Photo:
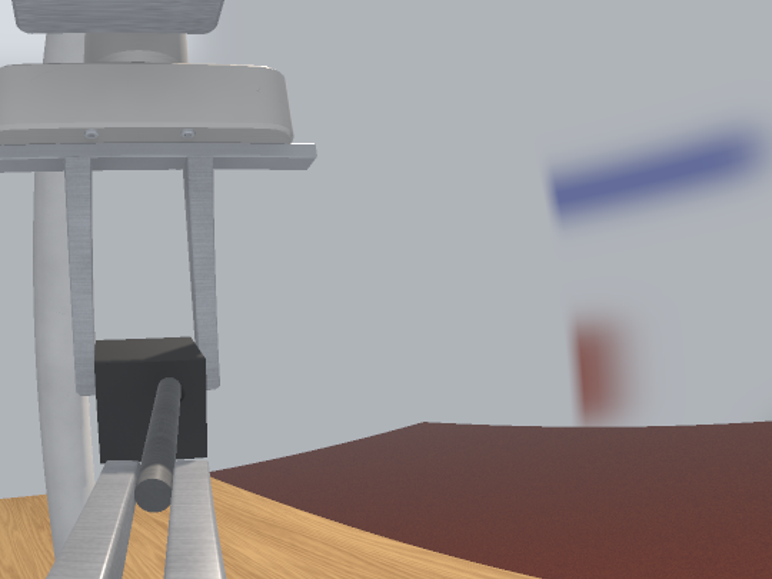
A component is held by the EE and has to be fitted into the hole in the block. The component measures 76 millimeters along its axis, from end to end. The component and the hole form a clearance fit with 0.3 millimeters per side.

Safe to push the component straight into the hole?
No. Tilt the component's tail end 7 deg to the right and 4 deg further from the camera, pivoting on its leading end. Shift the component 0.5 mm to the right and 2.1 mm further from the camera. Then push it straight in.

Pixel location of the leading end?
[169, 388]

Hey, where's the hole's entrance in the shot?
[173, 393]

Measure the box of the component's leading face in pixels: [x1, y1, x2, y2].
[157, 377, 181, 399]

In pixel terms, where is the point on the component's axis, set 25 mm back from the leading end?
[165, 413]

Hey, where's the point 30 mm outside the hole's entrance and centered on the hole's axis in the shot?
[186, 427]

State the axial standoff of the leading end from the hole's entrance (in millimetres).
0.7

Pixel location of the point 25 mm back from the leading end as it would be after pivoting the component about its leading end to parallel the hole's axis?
[179, 415]

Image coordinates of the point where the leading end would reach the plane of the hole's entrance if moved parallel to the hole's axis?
[169, 387]

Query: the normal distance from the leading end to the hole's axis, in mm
2.1
